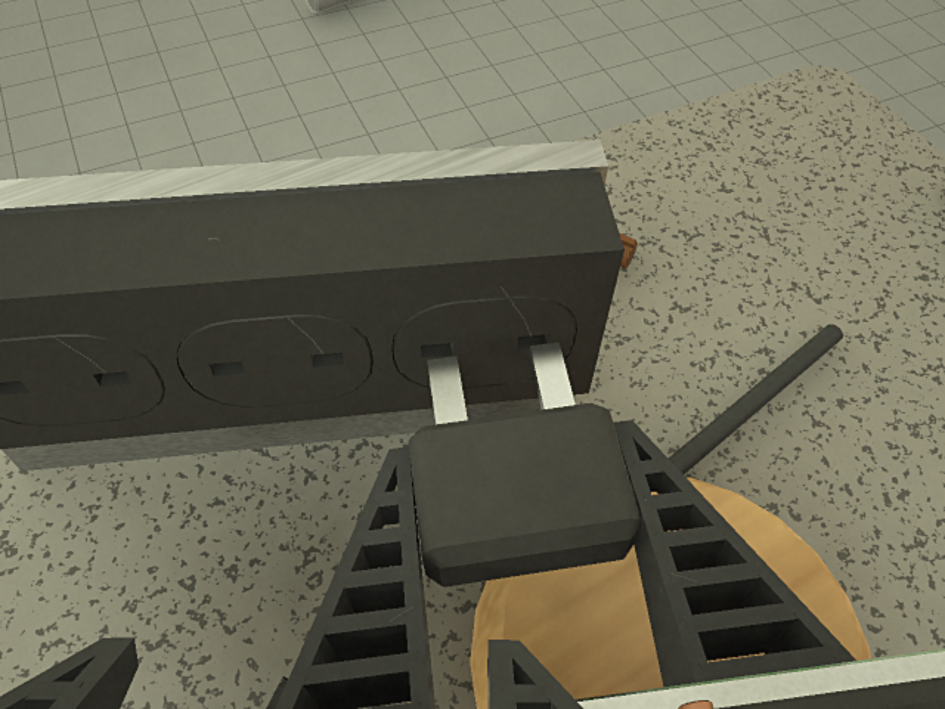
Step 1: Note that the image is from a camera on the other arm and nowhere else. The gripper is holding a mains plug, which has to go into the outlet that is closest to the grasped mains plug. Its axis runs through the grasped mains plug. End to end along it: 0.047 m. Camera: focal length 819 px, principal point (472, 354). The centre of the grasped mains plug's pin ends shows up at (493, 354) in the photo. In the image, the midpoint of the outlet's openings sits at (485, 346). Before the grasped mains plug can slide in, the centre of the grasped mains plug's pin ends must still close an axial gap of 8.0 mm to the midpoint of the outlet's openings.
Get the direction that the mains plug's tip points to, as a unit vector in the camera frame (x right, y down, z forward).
[-0.15, -0.81, 0.57]
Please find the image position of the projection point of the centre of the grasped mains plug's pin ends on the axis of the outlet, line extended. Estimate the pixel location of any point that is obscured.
(489, 374)
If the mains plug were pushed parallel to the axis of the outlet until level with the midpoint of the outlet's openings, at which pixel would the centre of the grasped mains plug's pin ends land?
(488, 325)
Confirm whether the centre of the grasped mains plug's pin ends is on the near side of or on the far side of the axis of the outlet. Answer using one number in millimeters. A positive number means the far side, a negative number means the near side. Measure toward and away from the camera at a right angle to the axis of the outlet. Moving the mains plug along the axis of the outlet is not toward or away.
-7
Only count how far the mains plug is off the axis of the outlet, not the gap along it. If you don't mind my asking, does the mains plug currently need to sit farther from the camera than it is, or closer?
farther
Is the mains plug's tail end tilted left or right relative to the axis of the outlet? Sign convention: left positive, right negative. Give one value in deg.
-1.4
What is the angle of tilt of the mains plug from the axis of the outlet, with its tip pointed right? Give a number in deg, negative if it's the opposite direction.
-1.4
